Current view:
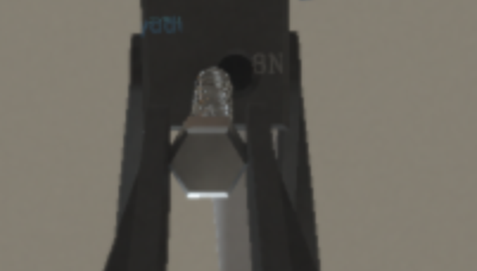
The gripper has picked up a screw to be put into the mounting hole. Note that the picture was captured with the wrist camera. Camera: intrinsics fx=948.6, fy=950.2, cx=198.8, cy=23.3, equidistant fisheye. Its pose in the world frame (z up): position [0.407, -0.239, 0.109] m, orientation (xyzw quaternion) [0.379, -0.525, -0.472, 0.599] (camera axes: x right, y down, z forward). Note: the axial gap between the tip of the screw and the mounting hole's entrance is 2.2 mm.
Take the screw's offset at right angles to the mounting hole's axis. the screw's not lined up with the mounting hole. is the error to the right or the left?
to the left
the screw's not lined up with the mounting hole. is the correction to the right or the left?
to the right
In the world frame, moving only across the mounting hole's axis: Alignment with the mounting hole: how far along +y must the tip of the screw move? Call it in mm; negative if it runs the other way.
-5.4
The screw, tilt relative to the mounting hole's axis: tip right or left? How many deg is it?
Right, 2°
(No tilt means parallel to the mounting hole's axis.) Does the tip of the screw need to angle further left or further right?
Further left
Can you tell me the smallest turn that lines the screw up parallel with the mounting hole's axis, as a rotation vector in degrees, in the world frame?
[0, 3, -2]
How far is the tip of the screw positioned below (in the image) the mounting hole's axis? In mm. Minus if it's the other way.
2.0
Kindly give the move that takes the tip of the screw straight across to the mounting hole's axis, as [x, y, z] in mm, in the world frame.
[0.0, -5.4, -0.5]
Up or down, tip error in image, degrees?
Up 3°
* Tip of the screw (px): (213, 84)
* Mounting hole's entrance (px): (235, 73)
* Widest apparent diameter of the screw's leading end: 34 px
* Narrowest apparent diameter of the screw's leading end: 33 px
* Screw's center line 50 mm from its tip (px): (208, 155)
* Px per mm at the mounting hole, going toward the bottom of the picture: 4.3
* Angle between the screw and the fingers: 14°
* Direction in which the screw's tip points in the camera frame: [0.03, -0.19, 0.98]
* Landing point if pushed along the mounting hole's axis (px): (213, 82)
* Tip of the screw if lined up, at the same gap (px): (235, 75)
